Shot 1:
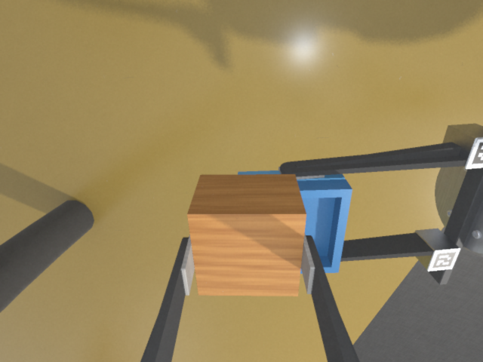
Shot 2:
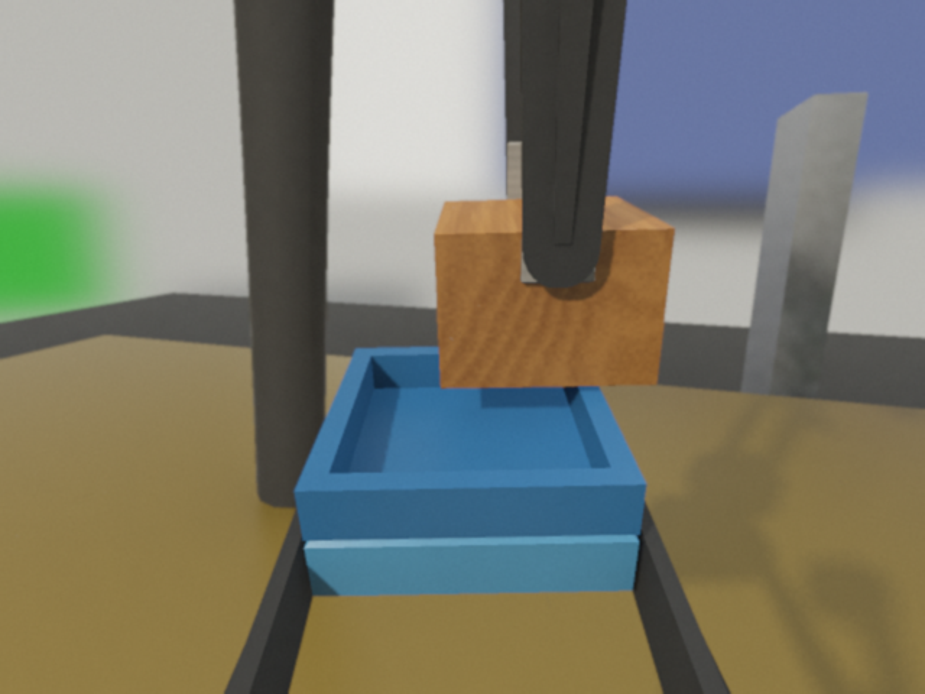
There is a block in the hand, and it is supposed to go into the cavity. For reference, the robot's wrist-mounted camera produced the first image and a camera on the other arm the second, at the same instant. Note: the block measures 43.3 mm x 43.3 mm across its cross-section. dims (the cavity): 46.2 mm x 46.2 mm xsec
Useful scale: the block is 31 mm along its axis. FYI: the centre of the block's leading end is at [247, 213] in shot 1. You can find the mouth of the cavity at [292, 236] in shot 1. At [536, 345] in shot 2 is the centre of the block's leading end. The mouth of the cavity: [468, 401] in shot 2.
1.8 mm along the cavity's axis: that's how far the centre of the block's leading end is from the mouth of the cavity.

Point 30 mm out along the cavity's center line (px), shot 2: [464, 254]
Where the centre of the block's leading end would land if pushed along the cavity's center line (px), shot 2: [536, 352]
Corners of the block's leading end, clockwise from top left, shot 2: [448, 317], [607, 314], [656, 385], [440, 388]

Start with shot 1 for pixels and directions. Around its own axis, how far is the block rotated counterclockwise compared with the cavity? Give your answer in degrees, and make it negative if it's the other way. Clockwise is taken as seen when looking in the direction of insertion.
-1

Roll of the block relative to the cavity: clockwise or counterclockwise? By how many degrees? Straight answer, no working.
Clockwise, 1 degree
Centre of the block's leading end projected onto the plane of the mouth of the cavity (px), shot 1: [247, 211]
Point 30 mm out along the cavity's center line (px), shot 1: [302, 280]
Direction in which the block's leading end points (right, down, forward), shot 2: [0.03, 0.92, 0.38]

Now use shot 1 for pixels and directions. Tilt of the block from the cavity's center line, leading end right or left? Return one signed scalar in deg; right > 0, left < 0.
1
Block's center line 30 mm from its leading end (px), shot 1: [247, 256]

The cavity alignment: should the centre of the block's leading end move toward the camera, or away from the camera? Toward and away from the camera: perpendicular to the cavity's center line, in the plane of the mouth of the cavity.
Away

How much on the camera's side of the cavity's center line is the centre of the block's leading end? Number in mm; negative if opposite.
19.0
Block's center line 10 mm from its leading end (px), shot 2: [537, 305]

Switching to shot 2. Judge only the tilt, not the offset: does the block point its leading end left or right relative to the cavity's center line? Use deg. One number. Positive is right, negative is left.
0
